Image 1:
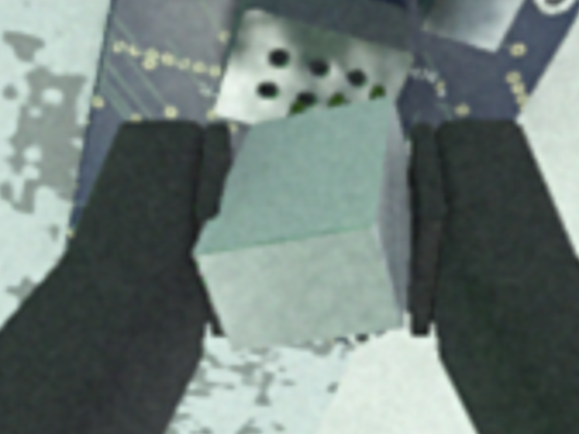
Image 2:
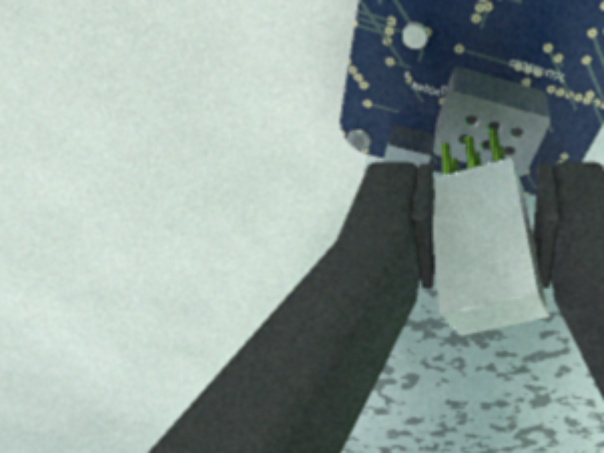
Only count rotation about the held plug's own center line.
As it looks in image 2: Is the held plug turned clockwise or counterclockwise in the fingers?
counterclockwise
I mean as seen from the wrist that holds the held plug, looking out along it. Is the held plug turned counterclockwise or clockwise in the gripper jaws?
counterclockwise
